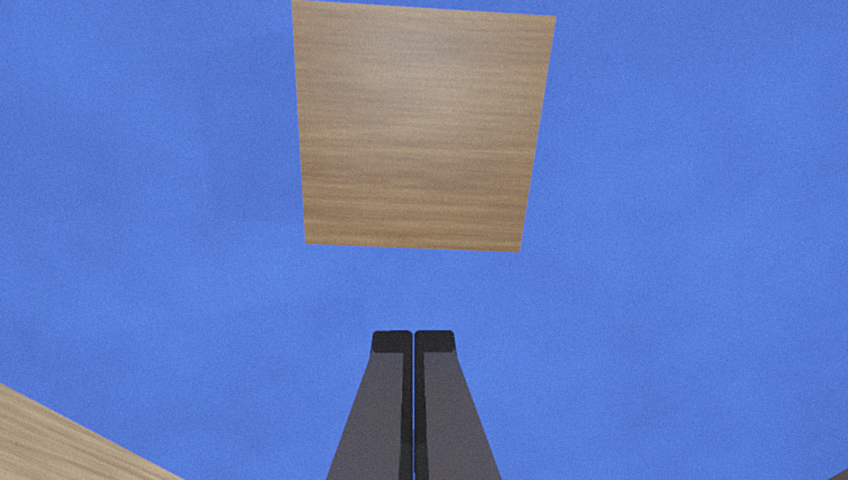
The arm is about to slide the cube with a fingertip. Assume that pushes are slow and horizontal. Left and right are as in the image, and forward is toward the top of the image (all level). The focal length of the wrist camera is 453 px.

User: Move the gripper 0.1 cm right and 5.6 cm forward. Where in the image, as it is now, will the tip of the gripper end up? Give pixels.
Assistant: [416, 145]

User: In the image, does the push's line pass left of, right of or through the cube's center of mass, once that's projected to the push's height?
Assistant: Through it

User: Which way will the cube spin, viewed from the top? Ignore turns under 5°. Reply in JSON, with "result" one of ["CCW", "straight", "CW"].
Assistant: {"result": "straight"}
